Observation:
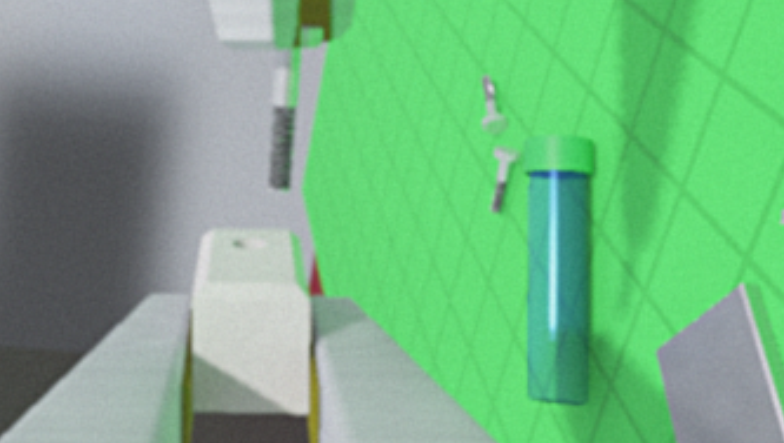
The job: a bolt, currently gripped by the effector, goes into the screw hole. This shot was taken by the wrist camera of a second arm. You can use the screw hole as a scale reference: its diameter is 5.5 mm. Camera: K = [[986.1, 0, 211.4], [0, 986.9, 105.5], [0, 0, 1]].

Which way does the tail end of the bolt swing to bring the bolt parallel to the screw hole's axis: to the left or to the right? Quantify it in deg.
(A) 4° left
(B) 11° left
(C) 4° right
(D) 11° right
A
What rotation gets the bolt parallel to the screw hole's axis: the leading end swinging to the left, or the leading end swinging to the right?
Right
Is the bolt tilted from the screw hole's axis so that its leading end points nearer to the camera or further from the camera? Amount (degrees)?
Nearer, 1°
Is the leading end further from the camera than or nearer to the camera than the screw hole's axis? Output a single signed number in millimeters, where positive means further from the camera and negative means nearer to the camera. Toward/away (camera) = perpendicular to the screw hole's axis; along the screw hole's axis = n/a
-5
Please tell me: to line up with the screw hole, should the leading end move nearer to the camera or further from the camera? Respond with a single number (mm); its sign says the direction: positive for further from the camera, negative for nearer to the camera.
5
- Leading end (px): [278, 189]
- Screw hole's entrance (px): [248, 243]
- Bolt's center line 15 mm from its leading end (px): [285, 92]
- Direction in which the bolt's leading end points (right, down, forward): [-0.06, 0.99, 0.15]
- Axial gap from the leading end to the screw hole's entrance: 10 mm
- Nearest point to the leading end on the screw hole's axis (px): [249, 180]
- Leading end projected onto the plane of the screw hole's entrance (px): [278, 254]
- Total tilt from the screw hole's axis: 4°
